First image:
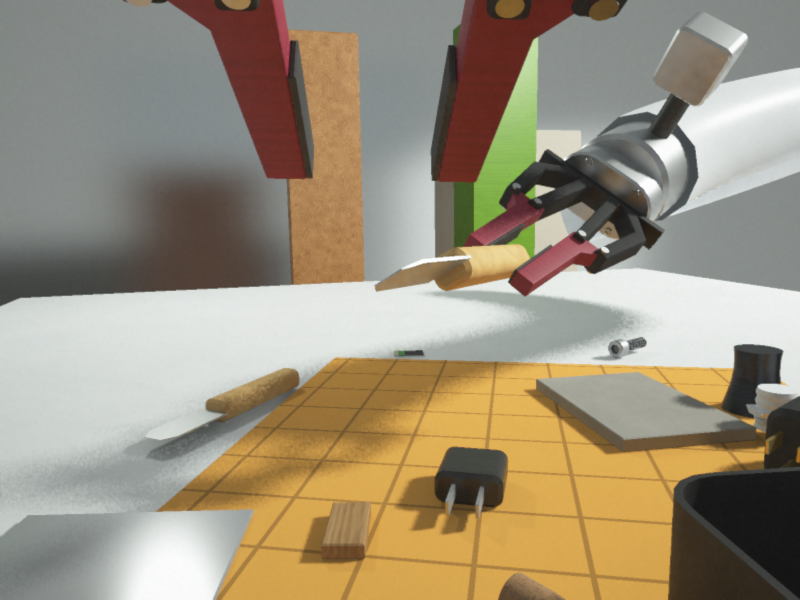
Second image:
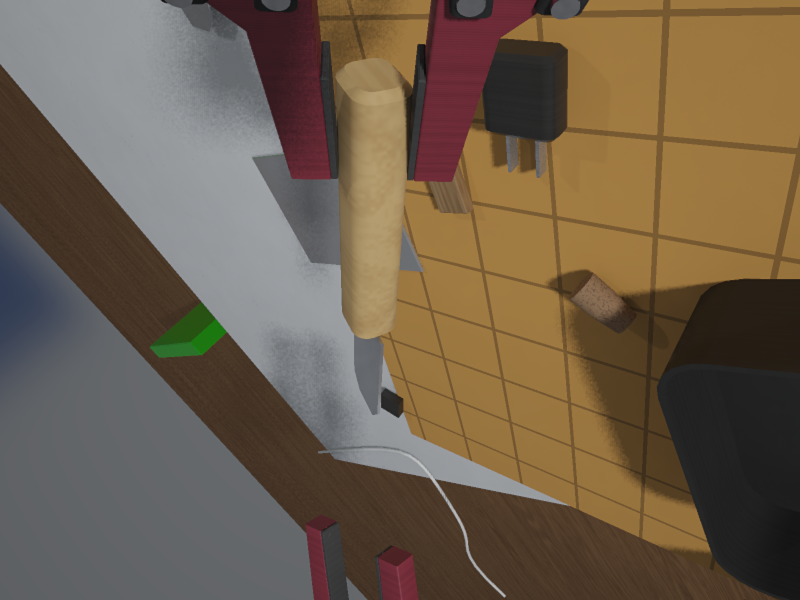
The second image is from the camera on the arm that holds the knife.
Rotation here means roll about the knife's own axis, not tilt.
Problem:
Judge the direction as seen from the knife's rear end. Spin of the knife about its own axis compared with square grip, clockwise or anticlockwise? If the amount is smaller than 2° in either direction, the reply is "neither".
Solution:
Anticlockwise
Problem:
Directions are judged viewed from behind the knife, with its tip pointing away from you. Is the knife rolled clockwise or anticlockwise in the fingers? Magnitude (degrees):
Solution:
24° anticlockwise
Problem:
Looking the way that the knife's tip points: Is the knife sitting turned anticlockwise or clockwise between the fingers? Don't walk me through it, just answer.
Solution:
Anticlockwise
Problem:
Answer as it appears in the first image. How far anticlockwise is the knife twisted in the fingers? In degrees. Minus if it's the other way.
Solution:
-24
